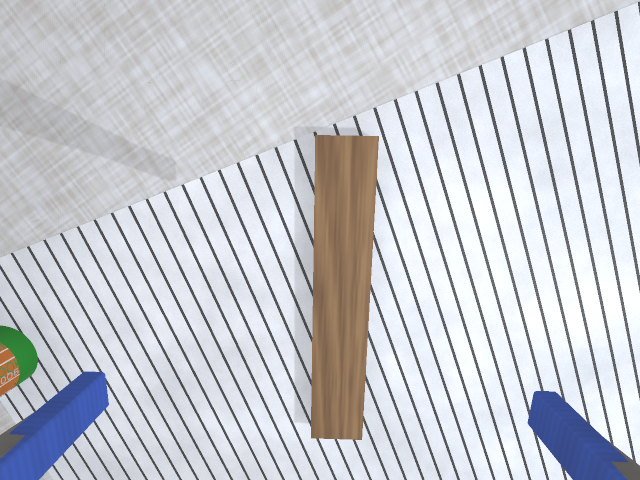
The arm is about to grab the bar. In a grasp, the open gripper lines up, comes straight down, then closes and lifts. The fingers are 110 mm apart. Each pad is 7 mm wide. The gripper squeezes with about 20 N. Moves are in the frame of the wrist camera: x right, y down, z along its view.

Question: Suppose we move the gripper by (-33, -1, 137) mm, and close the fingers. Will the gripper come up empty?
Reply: Yes.

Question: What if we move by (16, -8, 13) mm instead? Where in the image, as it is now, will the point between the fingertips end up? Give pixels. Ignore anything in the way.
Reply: (369, 351)

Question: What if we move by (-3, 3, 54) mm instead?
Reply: (311, 341)

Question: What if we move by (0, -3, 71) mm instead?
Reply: (318, 318)
